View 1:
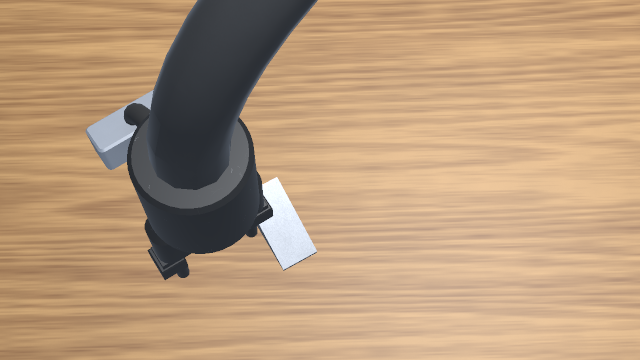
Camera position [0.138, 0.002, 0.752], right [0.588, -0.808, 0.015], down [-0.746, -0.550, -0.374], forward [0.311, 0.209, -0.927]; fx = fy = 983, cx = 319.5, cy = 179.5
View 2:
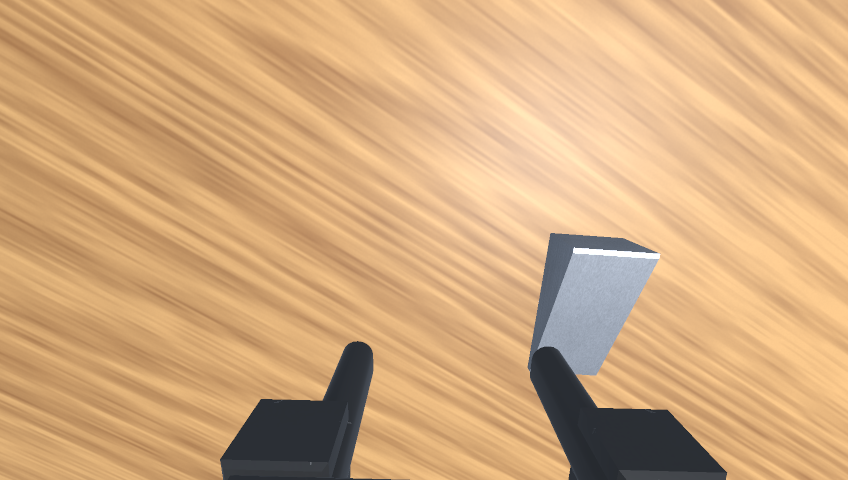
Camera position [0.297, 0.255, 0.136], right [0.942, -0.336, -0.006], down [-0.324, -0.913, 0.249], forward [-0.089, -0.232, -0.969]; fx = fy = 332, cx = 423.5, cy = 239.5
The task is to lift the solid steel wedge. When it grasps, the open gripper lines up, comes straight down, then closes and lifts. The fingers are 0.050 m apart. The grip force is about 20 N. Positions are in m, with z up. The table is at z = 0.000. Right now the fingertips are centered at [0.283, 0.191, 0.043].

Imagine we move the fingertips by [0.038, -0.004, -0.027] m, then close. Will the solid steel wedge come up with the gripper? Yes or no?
No

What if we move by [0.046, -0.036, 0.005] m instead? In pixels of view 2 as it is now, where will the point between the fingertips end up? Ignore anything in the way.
[627, 424]

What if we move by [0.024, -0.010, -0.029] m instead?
[510, 324]
